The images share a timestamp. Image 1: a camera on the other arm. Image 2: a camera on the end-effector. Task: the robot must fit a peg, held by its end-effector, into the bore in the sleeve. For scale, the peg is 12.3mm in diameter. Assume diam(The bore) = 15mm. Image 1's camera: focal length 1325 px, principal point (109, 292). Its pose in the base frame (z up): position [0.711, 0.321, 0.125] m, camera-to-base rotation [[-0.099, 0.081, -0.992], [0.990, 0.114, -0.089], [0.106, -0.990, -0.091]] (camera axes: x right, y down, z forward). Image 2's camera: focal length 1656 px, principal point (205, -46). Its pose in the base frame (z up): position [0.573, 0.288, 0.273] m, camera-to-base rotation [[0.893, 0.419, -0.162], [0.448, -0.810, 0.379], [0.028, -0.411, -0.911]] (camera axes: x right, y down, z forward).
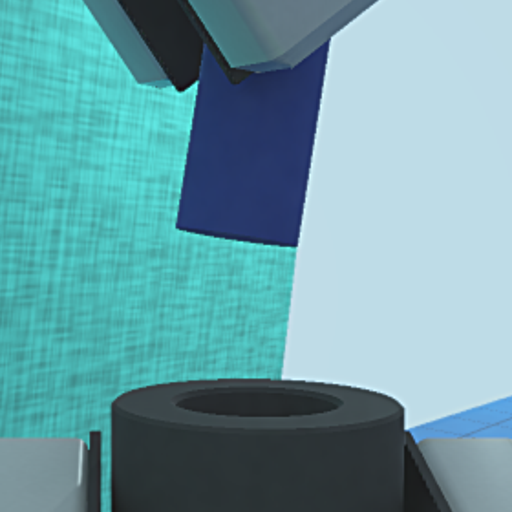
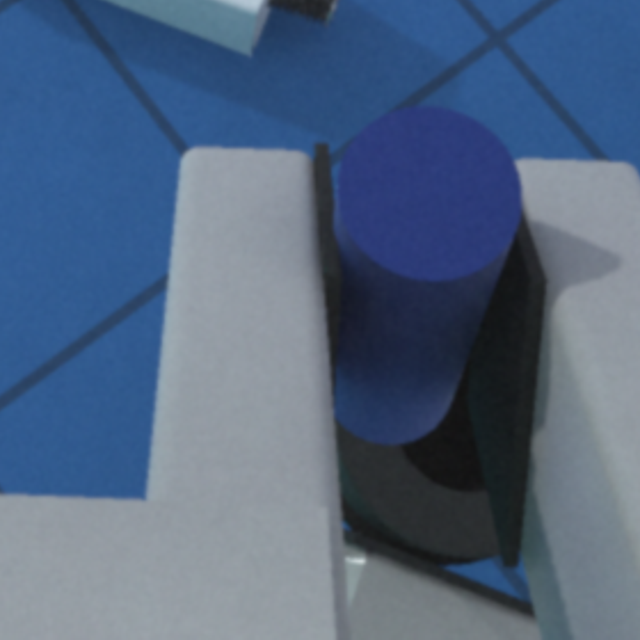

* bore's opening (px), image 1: (256, 400)
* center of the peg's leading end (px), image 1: (236, 237)
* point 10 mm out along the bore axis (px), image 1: (257, 293)
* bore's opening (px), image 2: (468, 412)
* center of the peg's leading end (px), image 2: (387, 376)
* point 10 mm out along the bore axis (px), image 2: (483, 407)
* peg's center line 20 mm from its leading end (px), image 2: (401, 311)
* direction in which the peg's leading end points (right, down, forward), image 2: [0.04, 0.48, 0.88]
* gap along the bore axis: 15 mm
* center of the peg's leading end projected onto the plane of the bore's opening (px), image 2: (373, 387)
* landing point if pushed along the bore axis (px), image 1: (235, 384)
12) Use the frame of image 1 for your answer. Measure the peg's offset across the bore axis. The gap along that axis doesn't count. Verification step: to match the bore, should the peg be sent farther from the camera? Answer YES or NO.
NO
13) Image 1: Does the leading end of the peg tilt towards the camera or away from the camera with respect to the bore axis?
towards
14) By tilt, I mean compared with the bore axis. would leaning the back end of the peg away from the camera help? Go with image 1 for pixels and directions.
no
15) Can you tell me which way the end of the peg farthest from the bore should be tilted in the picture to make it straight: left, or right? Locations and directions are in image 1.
Left
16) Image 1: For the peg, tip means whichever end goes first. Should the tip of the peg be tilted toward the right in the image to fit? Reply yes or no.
yes
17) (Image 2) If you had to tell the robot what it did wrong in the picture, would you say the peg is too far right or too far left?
I'd say it's too far left.
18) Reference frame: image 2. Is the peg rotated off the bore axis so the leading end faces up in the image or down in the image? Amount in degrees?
10° down
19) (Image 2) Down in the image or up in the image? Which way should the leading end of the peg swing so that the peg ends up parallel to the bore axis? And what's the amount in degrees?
10° up
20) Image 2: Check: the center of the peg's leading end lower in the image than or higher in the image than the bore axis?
higher
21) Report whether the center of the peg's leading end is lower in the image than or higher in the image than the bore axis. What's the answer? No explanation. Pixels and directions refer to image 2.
higher
